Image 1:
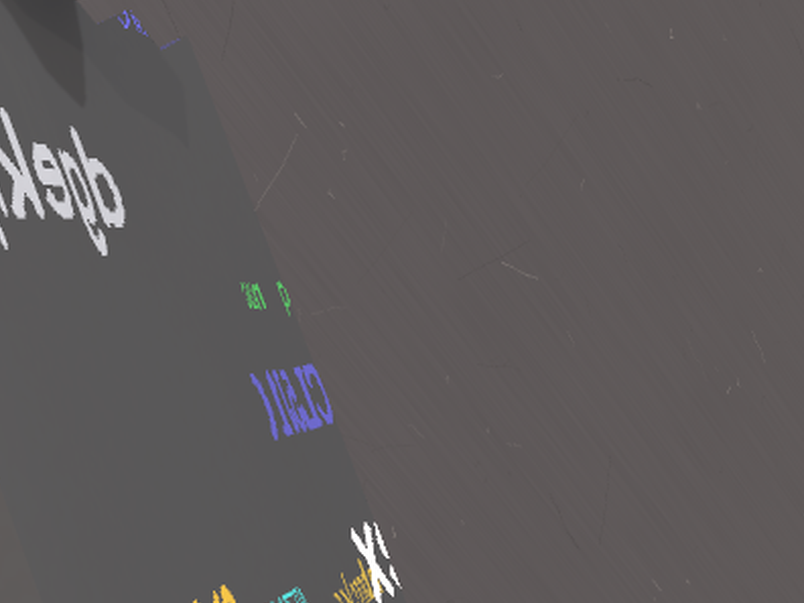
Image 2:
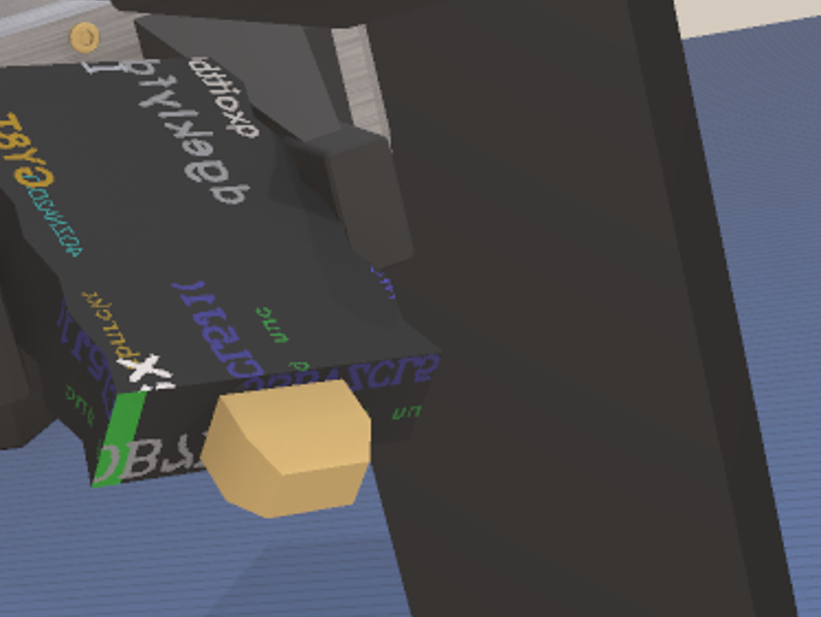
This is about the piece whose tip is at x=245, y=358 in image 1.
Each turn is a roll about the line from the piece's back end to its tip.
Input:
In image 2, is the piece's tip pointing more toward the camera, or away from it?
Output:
toward

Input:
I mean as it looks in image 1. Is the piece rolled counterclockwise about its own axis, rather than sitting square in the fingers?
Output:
yes
